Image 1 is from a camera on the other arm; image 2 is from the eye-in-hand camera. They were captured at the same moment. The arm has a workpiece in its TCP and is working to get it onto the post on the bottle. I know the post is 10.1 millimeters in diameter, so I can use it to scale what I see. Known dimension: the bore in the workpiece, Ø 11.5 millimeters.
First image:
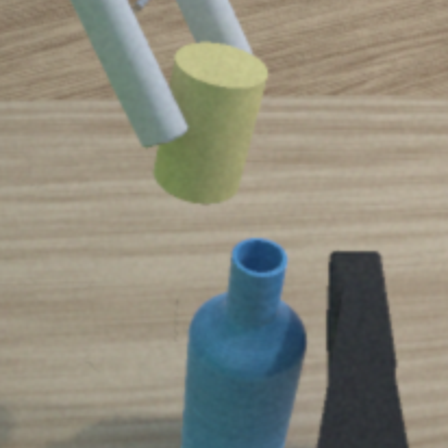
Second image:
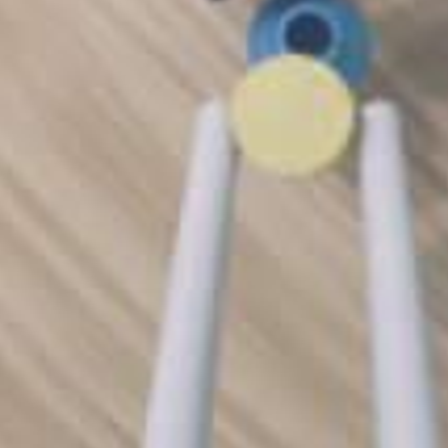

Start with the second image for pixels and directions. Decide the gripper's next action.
Swing the workpiece's rear end 7.1° right and 3.0° down in the image, pivoting on its lower end. Move the workpiece 0.8 mm left and 14.3 mm up in the image. Then slide it straight on.
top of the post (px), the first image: x=259, y=256
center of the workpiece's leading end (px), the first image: x=196, y=178
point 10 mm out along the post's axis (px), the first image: x=265, y=214
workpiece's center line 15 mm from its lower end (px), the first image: x=212, y=106
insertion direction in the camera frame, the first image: [-0.12, 0.78, 0.62]
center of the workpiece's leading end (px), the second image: x=313, y=122
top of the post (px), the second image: x=308, y=35
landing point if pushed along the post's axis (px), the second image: x=313, y=122
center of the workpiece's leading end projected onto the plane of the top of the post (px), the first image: x=192, y=223

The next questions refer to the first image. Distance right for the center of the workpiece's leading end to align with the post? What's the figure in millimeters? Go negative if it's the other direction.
12.6

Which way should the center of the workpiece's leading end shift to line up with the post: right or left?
right
